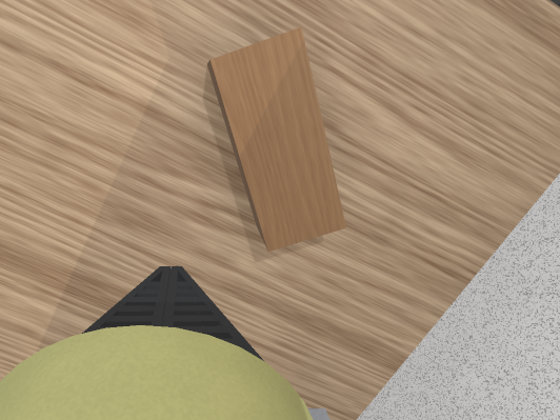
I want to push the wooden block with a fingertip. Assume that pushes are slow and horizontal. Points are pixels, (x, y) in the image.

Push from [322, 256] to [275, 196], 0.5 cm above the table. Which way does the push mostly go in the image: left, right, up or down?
up

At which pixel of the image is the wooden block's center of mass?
[275, 144]

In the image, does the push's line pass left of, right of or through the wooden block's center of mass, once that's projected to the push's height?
Left of it

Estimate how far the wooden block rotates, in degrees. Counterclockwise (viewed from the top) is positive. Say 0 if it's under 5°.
-15
